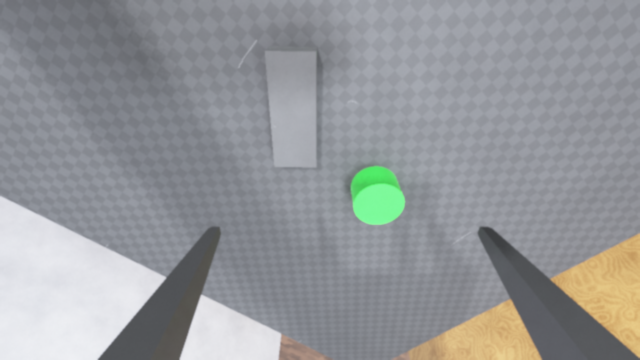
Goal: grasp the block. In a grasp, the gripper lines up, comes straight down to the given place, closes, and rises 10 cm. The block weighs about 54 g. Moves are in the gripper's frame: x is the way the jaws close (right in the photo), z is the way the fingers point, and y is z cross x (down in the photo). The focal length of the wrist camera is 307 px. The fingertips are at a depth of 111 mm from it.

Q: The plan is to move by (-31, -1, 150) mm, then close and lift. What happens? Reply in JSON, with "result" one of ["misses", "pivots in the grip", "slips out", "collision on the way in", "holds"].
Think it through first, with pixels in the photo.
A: Open fingertips: (234, 96) and (354, 96)
Their height above the table: 5 mm
Way in: clear.
The fingers overlap it by 15 mm from their tips.
Width at the pads: 34 mm
Once gripped, the pads press on it head-on.
Weight: about 54 g
Center of mass: (294, 110), 9 mm horizontally from the middle of where it's gripped
The pads can hold that.
Answer: {"result": "holds"}

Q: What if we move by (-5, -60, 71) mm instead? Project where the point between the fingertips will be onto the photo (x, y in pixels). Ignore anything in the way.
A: (332, 21)

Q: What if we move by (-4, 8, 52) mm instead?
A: (333, 172)

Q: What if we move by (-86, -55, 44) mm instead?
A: (123, 46)

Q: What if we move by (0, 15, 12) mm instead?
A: (344, 237)

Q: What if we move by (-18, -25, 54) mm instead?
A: (303, 110)

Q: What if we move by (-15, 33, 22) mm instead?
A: (310, 251)

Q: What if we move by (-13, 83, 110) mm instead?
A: (317, 215)
